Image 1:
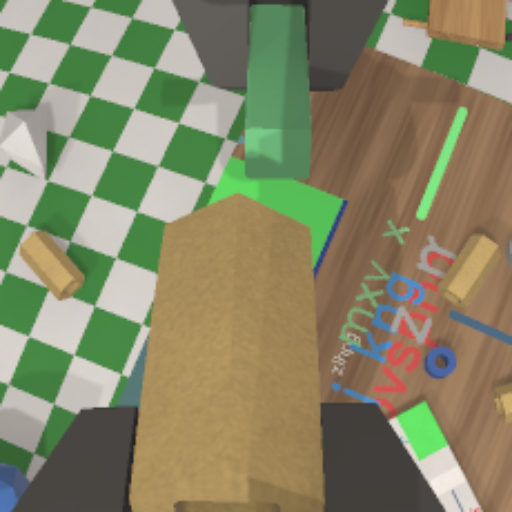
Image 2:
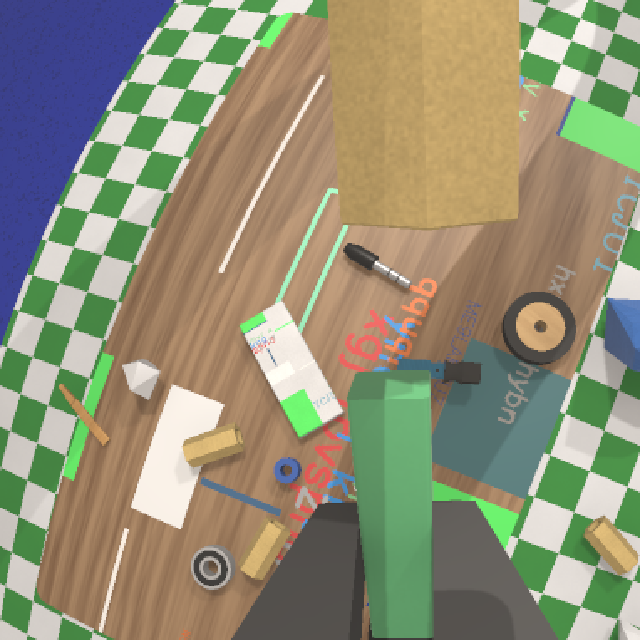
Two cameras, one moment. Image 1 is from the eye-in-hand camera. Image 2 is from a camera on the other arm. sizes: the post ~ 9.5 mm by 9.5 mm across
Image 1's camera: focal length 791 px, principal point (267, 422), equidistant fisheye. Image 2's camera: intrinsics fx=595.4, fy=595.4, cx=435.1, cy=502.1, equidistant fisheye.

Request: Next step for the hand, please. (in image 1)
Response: Swing the held item's rear end 5 deg to the far side, pivoting on its leading end. Shift the held item 5.2 mm right and 0.5 mm to the near side. Then slide it straight on.
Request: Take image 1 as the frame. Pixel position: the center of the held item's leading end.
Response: (237, 255)
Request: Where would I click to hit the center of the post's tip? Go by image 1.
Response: (277, 154)
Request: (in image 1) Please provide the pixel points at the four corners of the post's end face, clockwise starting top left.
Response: (244, 128), (312, 129), (309, 179), (245, 178)
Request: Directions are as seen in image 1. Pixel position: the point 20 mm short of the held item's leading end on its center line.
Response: (232, 374)
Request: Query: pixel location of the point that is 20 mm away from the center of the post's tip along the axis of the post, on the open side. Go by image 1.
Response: (278, 252)
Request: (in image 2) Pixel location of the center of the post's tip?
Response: (390, 384)
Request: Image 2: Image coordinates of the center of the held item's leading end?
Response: (430, 213)
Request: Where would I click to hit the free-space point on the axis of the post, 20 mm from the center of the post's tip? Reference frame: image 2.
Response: (382, 217)
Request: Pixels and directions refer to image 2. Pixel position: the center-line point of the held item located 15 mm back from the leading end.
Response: (426, 80)
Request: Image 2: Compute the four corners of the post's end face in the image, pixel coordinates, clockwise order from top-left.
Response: (355, 371), (430, 369), (429, 398), (346, 400)
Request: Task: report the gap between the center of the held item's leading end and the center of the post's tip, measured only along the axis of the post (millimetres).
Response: 20.3
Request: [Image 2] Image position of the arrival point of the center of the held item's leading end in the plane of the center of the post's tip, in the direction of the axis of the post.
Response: (433, 381)
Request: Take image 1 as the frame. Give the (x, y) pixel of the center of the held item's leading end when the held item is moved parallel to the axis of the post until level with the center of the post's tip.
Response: (241, 156)
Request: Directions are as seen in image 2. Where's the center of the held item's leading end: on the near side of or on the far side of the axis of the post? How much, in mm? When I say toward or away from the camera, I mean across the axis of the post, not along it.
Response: 0.2 mm to the far side
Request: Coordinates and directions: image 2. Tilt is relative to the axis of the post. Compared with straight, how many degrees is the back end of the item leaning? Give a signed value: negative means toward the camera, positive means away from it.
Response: -5°
